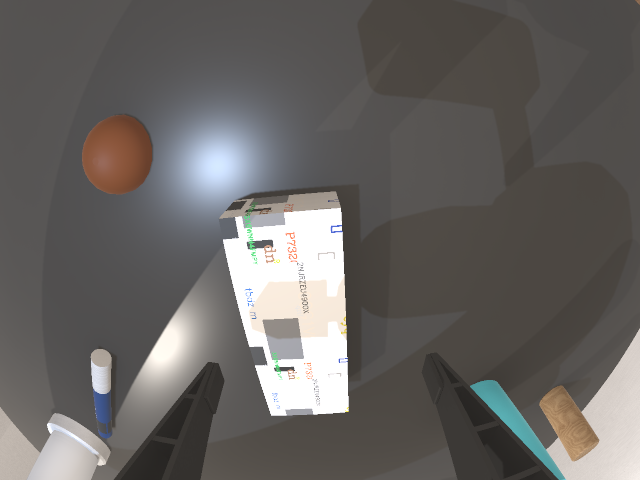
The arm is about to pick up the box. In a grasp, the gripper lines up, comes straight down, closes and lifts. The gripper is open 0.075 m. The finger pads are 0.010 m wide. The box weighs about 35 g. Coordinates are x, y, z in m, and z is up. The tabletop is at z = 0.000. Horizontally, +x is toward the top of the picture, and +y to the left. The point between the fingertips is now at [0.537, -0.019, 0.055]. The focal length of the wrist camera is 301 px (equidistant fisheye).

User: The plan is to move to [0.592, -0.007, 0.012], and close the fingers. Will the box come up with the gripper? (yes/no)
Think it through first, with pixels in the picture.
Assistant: Open fingertips: [203, 195] and [384, 187]
Their height above the table: 0.012 m
Way in: clear.
The fingers overlap it by 0.014 m from their tips.
They only catch its edge, so the first finger pushes it aside.
Answer: no

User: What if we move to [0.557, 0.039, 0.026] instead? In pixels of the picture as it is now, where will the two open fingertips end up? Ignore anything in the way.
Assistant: [117, 282] and [270, 281]

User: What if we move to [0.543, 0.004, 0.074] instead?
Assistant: [144, 391] and [374, 399]

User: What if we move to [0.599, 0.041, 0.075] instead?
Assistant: [9, 239] and [217, 224]

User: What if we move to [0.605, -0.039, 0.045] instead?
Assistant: [264, 178] and [502, 177]
